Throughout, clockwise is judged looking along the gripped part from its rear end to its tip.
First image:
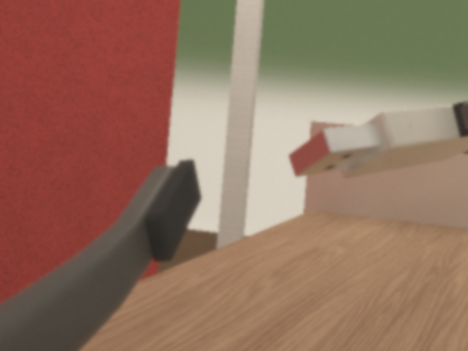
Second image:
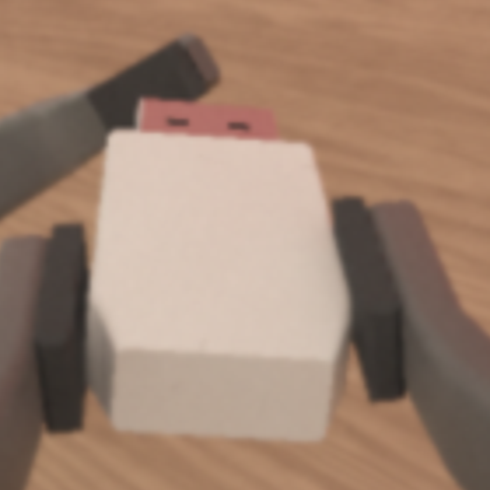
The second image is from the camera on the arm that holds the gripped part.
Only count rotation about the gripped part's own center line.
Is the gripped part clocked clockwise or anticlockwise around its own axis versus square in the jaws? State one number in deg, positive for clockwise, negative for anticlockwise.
9.7
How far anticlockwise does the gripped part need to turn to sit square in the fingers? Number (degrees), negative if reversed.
9.7
